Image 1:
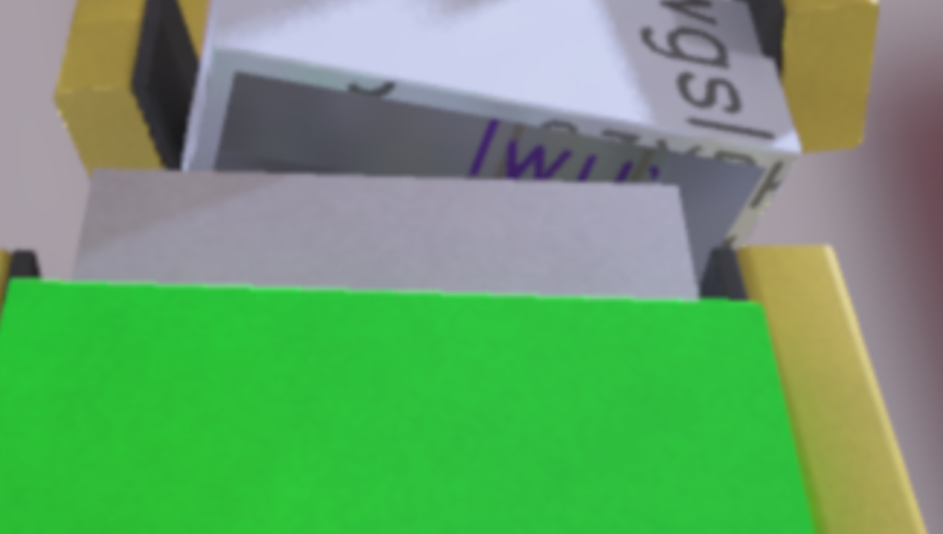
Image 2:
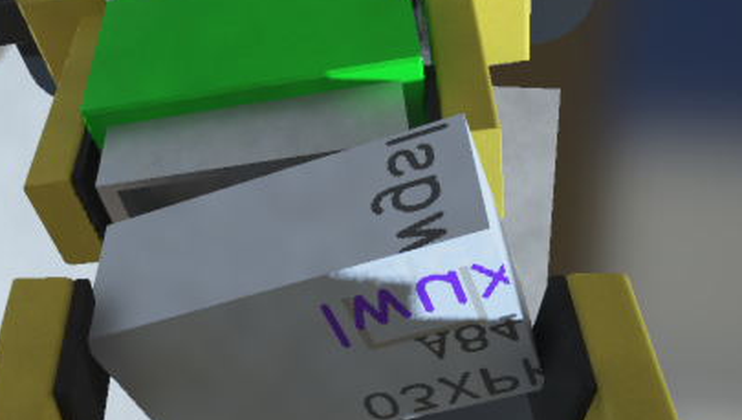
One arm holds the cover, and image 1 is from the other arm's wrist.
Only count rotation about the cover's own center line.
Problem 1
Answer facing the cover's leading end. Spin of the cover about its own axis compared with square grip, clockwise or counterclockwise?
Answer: clockwise
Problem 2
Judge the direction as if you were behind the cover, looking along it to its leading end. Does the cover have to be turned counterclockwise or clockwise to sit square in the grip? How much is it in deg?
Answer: clockwise, 23 deg
